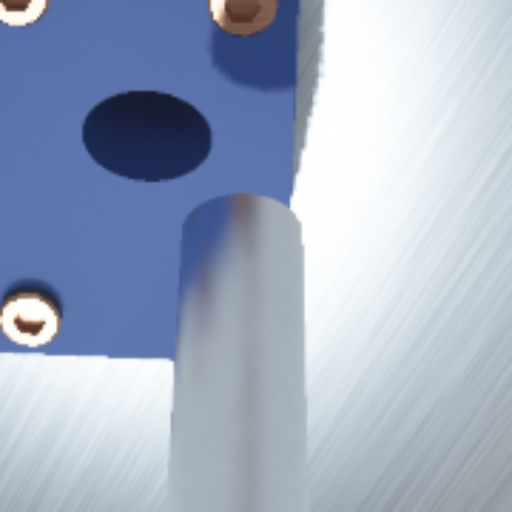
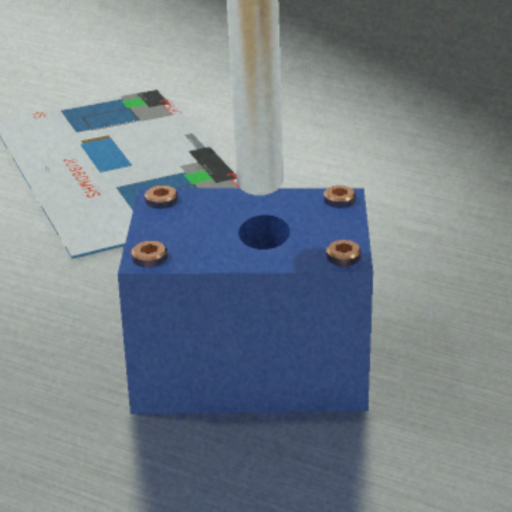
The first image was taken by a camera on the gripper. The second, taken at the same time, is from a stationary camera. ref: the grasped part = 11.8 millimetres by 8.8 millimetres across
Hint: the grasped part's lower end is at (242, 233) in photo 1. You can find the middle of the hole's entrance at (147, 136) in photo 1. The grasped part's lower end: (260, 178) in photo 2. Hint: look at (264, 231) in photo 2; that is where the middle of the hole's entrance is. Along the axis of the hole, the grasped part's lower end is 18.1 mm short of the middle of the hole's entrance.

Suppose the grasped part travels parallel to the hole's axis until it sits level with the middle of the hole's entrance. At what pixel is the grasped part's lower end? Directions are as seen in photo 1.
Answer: (249, 143)
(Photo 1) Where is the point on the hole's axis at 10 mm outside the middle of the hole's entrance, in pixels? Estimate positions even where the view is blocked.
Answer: (139, 184)
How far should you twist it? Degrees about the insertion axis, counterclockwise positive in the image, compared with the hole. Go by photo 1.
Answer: -2
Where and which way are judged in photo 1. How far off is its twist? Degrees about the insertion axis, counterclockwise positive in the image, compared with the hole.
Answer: +2
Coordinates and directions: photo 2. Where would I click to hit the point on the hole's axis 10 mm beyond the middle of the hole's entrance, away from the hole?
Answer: (263, 188)
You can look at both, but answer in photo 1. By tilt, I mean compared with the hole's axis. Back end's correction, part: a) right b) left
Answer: b
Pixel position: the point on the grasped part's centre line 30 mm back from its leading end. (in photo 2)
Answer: (253, 29)
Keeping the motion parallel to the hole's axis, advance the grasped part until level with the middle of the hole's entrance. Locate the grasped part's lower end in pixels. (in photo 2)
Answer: (261, 260)
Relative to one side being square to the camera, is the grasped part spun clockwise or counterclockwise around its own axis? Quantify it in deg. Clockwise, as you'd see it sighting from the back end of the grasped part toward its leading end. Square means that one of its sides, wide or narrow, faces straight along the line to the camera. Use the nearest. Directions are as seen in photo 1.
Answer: counterclockwise, 2°
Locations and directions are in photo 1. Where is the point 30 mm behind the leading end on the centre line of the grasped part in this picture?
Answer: (238, 416)
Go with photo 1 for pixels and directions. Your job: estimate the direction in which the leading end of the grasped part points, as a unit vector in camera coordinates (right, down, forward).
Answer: [-0.01, -0.65, 0.76]
